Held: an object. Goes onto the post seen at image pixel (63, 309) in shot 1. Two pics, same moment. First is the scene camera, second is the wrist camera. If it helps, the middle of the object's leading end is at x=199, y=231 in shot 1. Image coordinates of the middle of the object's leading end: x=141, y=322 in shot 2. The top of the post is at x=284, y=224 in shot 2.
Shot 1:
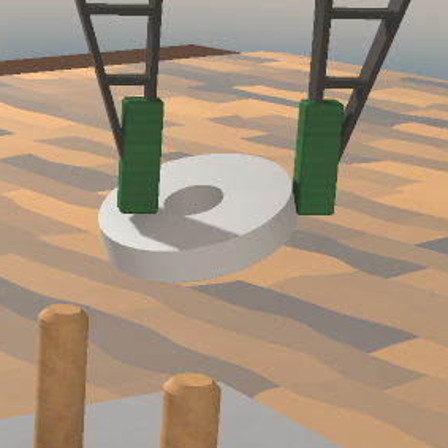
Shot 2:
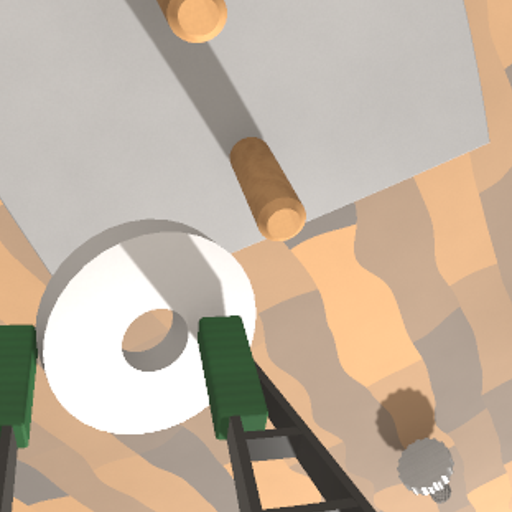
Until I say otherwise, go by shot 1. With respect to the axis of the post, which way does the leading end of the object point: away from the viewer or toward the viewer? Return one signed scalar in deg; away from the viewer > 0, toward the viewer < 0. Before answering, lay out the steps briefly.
If it were straight, the object would be seen about 76° from end-on
It's seen about 61° from end-on
Its back end leans 76 - 61 = 15° toward the viewer, so its leading end points away from the viewer
=> 15
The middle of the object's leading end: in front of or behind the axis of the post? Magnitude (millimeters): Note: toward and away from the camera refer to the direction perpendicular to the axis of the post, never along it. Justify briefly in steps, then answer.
Shot 1: leading end at x=199, y=231, post at x=63, y=309
Shot 2: leading end at x=141, y=322, post at x=284, y=224
Let g be the gap along the axis, d the offset away from shot 1's camera, and s the offset to the right in shot 1
s ≈ 32.8 mm
In shot 1 it looks 21.3 mm out along the axis: 0.95 g + 0.3 d - 0.01 s = 21.3
In shot 2 it looks -38.3 mm across the axis (right is positive): -0.62 d - 0.78 s = -38.3
Solving: g = 16.3 mm, d = 20.5 mm
=> behind, 20.5 mm
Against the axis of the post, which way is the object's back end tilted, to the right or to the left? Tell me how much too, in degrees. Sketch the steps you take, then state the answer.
Leading end at x=199, y=231
10 mm back along its center line: x=192, y=197
If it were straight, that would be at x=202, y=193
The difference has a component of 9.6 px to the left
At about 4.01 px/mm, that's 9.6 / 4.01 = 2.4 mm
Its back end leans asin(2.4 / 10) = 14° that way, so its leading end points to the right
=> left, 14 degrees
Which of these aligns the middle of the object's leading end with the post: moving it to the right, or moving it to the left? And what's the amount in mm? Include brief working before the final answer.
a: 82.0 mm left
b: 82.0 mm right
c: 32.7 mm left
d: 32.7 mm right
Leading end at x=199, y=231, post at x=63, y=309
Gap along the axis ≈ 16.3 mm
Pushed straight on, it lands at x=195, y=292
Its miss has a component of 130.6 px to the right
Scale that way ≈ 3.99 px/mm
Offset = 130.6 / 3.99 = 32.7 mm
=> c
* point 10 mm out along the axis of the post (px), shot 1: x=65, y=270
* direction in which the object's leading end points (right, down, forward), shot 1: [0.25, 0.84, 0.48]
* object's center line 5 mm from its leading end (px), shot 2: x=148, y=332
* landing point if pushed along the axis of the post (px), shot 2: x=137, y=279
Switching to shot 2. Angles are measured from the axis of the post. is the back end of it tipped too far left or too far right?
right
